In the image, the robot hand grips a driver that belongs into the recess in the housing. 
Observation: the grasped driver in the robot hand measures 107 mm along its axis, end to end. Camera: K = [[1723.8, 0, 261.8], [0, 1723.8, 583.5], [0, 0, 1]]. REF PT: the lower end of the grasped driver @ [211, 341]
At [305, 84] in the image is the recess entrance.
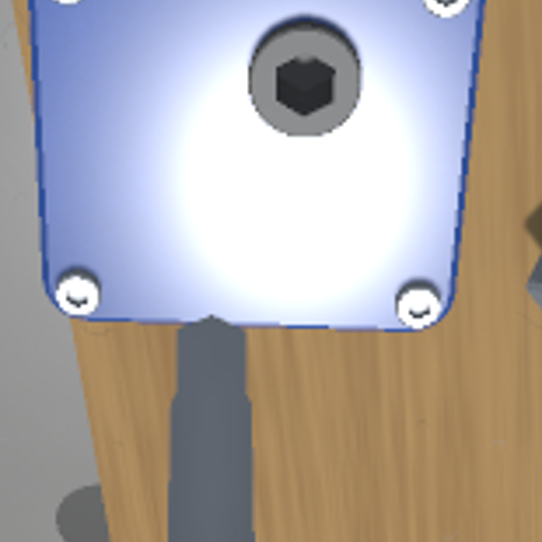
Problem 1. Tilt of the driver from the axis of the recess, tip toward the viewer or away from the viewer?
toward
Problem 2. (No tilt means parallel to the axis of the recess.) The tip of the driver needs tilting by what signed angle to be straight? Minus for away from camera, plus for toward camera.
-14°
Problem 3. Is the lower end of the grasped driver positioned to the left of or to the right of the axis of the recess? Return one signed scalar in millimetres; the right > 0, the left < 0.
-9.5
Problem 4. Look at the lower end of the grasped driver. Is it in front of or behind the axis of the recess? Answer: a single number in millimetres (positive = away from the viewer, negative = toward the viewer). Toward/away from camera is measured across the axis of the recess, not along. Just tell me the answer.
4.0
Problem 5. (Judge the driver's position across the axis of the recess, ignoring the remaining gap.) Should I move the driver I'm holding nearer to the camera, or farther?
I should move it nearer.
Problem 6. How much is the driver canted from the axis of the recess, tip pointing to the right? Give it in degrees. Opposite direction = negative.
-3
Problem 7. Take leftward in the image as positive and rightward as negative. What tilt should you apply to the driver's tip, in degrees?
-3°
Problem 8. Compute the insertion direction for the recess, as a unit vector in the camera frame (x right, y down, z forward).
[0.02, -0.59, 0.81]
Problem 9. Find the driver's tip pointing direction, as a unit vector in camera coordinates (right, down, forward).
[-0.02, -0.77, 0.64]
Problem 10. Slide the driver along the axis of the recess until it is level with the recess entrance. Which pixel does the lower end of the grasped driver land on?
[233, 109]
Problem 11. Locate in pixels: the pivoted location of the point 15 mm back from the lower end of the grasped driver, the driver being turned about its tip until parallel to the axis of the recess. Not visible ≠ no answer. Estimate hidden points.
[204, 414]
